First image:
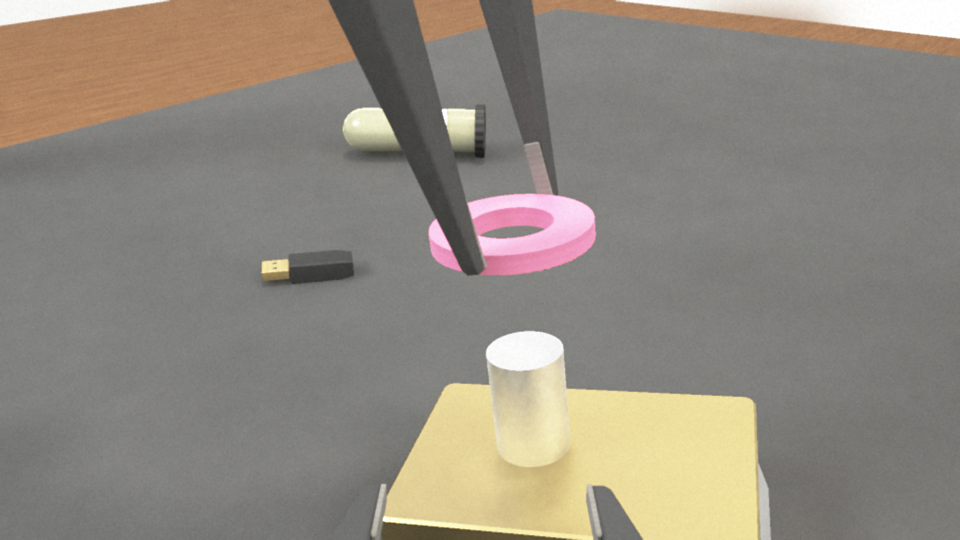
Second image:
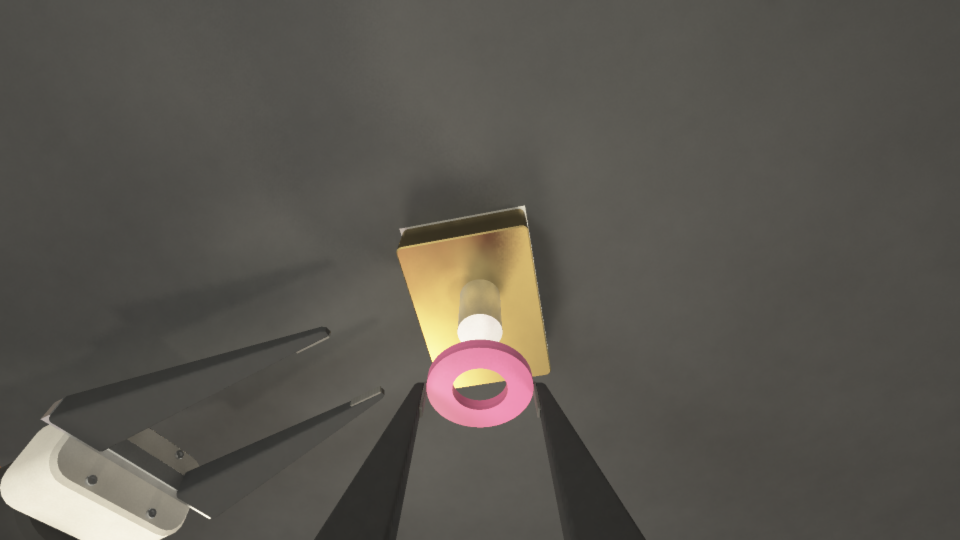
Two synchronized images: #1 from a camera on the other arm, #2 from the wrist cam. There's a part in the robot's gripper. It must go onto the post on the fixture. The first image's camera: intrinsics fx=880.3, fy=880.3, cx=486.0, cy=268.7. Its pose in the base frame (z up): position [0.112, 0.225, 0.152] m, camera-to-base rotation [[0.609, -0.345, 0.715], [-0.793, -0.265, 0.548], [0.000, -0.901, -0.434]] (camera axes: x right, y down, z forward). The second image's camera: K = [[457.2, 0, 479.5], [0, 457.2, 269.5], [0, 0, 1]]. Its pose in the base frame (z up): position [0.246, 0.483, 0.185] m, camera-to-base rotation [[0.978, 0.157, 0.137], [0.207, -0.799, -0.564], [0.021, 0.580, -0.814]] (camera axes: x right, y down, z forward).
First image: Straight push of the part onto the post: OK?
Yes. It's lined up and straight, so push it straight on.
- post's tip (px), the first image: [524, 350]
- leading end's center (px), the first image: [512, 241]
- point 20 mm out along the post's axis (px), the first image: [517, 283]
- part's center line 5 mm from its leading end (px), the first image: [511, 223]
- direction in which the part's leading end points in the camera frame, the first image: [0.10, 0.91, 0.40]
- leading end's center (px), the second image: [479, 380]
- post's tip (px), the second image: [479, 332]
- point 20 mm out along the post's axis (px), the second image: [479, 361]
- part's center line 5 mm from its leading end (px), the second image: [480, 389]
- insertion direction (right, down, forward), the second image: [0.00, -0.49, 0.87]
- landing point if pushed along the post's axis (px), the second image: [479, 332]
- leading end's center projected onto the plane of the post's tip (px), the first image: [523, 350]
